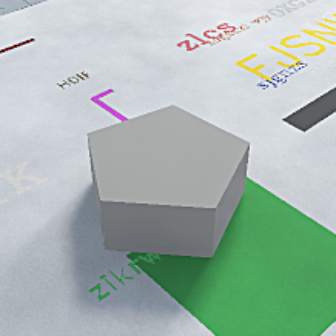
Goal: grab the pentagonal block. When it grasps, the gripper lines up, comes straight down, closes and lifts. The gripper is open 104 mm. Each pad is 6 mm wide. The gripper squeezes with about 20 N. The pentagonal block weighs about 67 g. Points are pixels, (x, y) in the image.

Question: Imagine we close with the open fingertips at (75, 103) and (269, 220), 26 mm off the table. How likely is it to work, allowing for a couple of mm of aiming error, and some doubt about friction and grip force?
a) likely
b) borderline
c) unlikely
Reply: b
